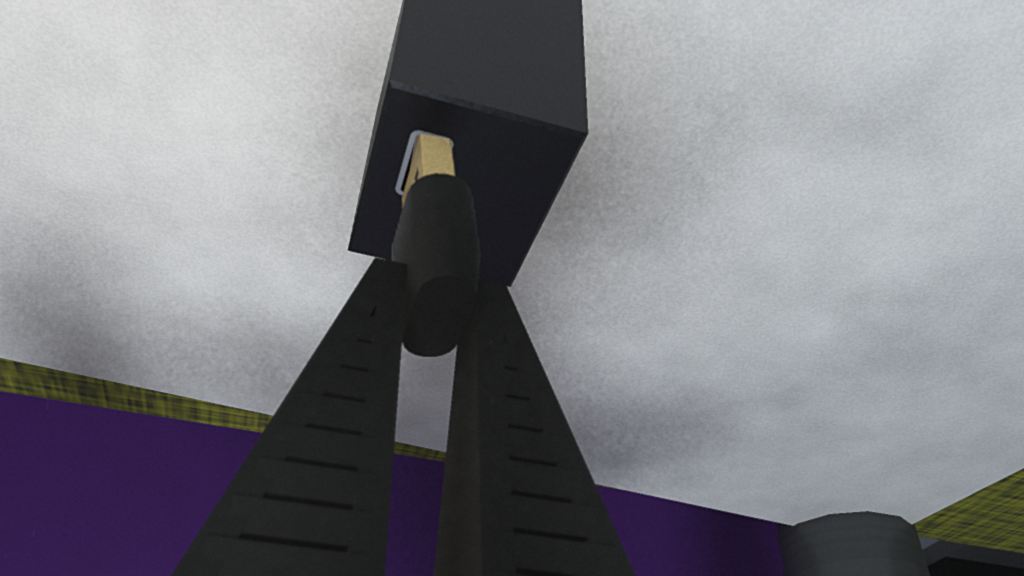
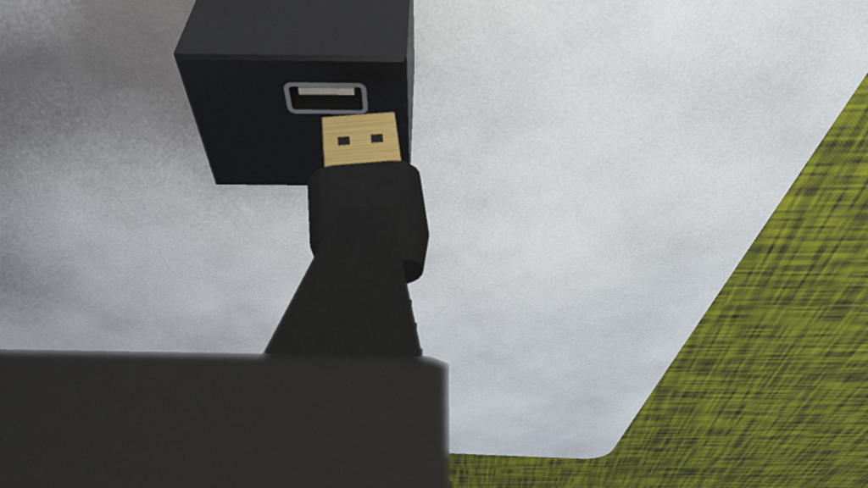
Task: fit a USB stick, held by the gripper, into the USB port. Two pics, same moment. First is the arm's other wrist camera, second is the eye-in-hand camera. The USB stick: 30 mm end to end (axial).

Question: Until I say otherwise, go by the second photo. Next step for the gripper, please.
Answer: Swing the USB stick's tail end 9.0° left and 5.1° closer to the camera, pivoting on its tip. Move the USB stick 6.0 mm left and 1.6 mm farther from the camera. Then push it straight in.
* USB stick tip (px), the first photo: (425, 169)
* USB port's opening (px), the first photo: (423, 167)
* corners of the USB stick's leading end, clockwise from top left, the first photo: (420, 132), (451, 138), (430, 203), (401, 198)
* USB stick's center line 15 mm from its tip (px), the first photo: (431, 237)
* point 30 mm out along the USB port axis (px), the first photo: (401, 320)
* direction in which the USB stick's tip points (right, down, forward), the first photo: [-0.12, -0.70, 0.70]
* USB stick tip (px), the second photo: (358, 123)
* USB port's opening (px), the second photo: (326, 98)
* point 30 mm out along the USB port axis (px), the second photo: (304, 227)
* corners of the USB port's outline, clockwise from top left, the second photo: (288, 86), (361, 87), (363, 110), (292, 109)
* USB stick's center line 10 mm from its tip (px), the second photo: (363, 169)
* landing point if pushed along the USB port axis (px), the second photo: (361, 97)
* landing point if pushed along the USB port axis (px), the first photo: (430, 137)
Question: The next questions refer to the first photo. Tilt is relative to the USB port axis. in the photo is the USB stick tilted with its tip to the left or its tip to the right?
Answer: left
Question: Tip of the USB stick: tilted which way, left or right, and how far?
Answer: 7.7° to the left
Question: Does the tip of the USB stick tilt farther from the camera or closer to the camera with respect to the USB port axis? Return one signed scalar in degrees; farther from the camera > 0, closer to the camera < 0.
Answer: 7.0
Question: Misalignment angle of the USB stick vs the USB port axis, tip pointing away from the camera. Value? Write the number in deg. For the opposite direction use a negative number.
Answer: 7.0
